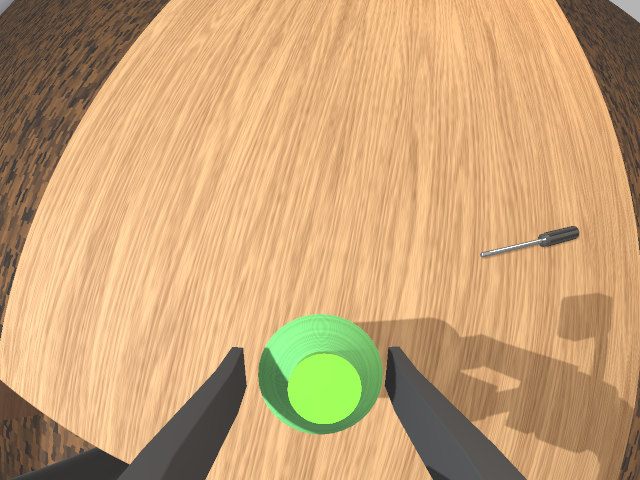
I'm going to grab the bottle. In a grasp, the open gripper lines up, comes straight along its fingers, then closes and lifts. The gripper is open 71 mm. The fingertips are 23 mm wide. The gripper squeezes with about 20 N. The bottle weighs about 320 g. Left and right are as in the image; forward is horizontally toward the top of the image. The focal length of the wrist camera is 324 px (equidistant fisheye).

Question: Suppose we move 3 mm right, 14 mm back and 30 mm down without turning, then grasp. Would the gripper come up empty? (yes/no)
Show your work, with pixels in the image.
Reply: Open fingertips: (259, 386) and (380, 385)
Their height above the table: 95 mm
Way in: clear.
The fingers overlap it by 39 mm from their tips.
Width at the pads: 65 mm
Once gripped, the pads press on it head-on.
Weight: about 320 g
Center of mass: (318, 367)
The pads can hold that.
Answer: no

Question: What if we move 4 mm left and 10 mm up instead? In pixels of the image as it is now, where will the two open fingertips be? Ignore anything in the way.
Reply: (232, 368) and (382, 369)

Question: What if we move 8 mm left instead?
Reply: (229, 366) and (370, 367)

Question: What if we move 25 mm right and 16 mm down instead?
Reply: (295, 366) and (422, 362)

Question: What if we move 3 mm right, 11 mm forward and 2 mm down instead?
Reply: (251, 346) and (391, 345)

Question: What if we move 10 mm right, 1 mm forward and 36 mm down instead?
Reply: (273, 362) and (389, 360)

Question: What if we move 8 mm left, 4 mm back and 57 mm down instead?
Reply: (250, 366) and (356, 366)

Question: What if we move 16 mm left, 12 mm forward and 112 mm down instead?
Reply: (252, 341) and (337, 342)

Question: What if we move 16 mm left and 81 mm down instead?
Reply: (245, 357) and (340, 359)
